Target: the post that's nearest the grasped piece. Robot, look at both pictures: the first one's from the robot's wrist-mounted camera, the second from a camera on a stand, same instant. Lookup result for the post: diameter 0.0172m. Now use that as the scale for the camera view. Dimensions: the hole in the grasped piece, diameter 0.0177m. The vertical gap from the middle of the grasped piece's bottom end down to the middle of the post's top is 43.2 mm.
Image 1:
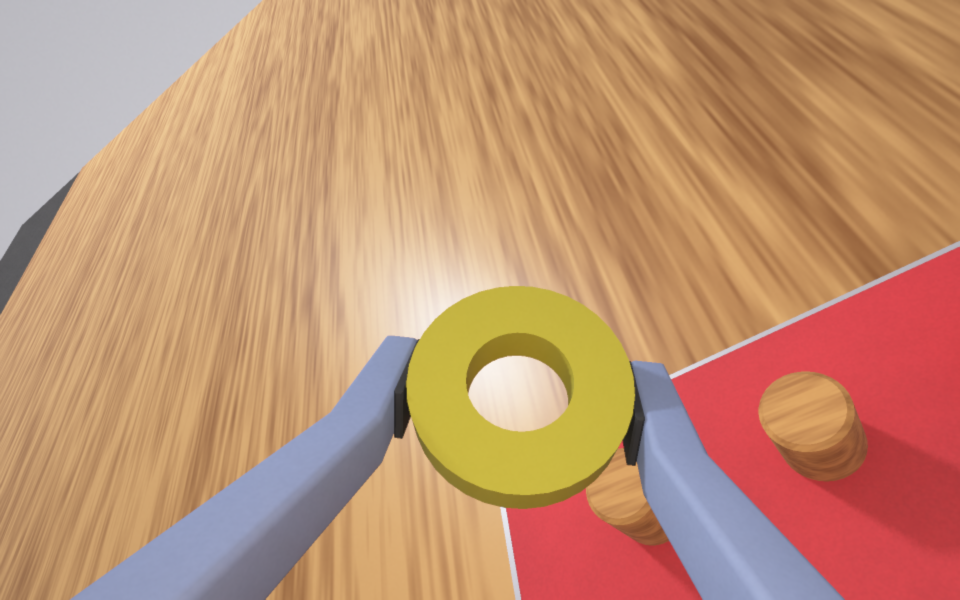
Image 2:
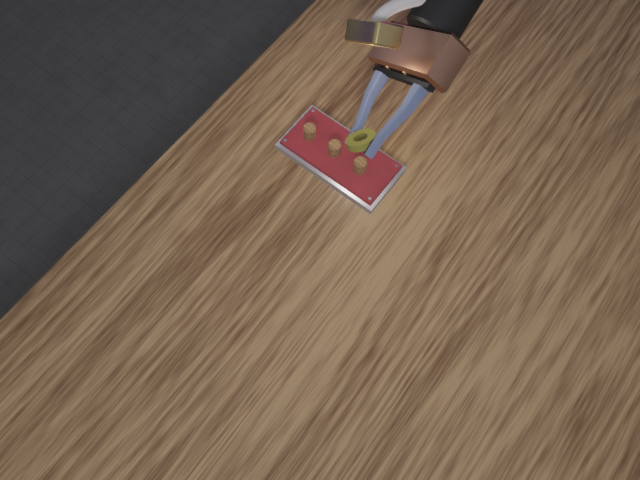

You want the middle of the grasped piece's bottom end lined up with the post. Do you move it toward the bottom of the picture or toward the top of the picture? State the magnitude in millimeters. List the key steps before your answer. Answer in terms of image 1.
Leading end at (517, 400), post at (618, 483)
Gap along the axis ≈ 43.2 mm
Pushed straight on, it lands at (618, 478)
Its miss has a component of 5.2 px toward the top of the picture
Scale that way ≈ 4.42 px/mm
Offset = 5.2 / 4.42 = 1.2 mm
So: 1.2 mm down

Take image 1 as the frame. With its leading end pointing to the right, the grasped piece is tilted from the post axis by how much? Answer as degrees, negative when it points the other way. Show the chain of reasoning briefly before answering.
Leading end at (517, 400)
10 mm back along its center line: (520, 376)
If it were straight, that would be at (486, 376)
The difference has a component of 29.9 px to the right
At about 5.46 px/mm, that's 29.9 / 5.46 = 5.5 mm
Its back end leans asin(5.5 / 10) = 33° that way, so its leading end points to the left
So: -33
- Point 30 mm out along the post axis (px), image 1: (553, 434)
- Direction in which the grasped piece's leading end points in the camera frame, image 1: [0.01, 0.54, 0.84]
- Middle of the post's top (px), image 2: (360, 161)
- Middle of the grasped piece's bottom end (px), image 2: (362, 143)
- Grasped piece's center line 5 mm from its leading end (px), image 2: (361, 139)
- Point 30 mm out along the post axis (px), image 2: (362, 149)
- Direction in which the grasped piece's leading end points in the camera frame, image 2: [0.30, 0.74, 0.60]
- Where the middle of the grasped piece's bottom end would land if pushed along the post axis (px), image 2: (359, 162)
